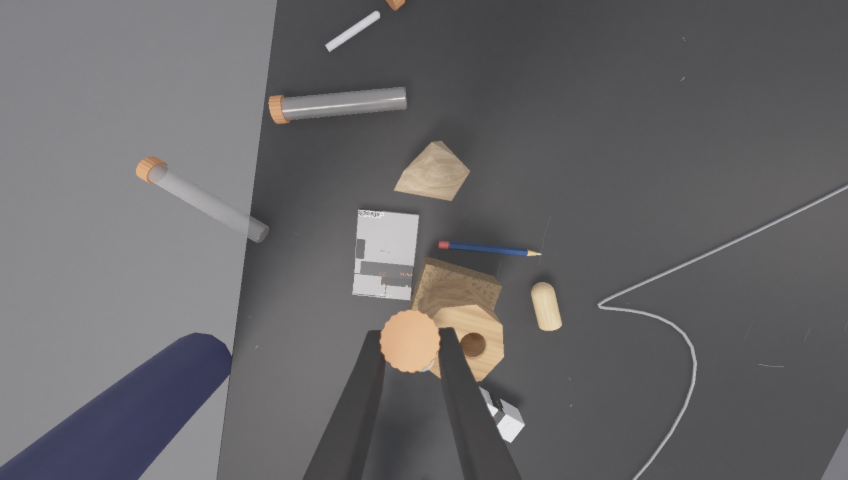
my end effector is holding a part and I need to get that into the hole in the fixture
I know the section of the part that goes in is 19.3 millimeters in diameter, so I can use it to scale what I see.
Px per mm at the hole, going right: 1.3
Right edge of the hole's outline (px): (486, 343)
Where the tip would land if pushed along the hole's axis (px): (421, 348)
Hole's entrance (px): (473, 345)
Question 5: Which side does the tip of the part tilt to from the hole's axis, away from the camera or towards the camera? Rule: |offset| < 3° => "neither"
Away
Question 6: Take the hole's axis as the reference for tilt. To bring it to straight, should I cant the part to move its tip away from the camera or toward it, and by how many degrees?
Tip toward the camera, 33°
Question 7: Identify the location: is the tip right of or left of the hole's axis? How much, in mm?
Left, 40.5 mm
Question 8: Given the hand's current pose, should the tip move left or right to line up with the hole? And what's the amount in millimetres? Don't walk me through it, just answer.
Right, 40.5 mm
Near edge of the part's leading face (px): (419, 345)
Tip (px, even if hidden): (421, 357)
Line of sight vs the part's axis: 4°
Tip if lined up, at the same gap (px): (476, 354)
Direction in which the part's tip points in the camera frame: [0.04, 0.38, 0.92]
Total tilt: 33°
